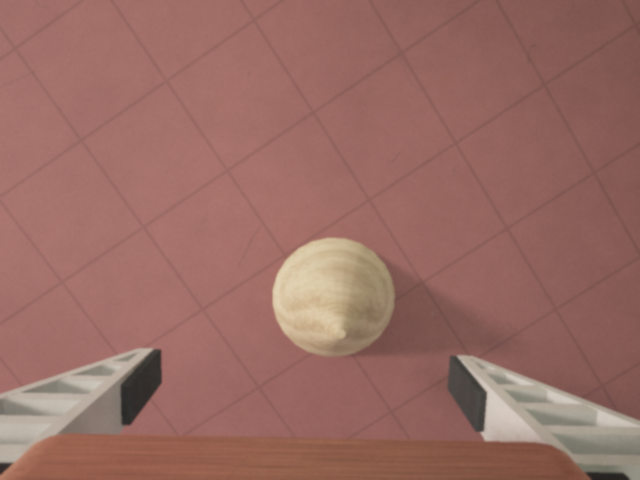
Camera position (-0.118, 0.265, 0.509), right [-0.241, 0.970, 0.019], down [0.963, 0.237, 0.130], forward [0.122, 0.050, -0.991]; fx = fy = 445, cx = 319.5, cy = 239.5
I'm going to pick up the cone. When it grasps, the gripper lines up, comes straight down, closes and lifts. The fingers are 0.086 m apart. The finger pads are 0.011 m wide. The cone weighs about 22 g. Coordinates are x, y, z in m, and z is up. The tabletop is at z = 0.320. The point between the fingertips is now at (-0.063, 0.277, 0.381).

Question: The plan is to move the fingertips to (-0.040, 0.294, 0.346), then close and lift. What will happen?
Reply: The fingers miss it, and close on air.

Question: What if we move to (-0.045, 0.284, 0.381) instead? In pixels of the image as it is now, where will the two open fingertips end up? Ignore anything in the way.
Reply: (172, 425) and (452, 430)

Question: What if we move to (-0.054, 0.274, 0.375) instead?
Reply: (154, 382) and (425, 388)

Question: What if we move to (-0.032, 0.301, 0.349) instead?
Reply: (236, 421) and (459, 425)

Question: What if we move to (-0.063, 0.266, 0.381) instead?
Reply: (124, 357) and (412, 363)

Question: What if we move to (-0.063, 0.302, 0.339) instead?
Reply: (259, 335) and (474, 340)

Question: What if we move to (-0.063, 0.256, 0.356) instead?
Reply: (127, 323) and (370, 328)
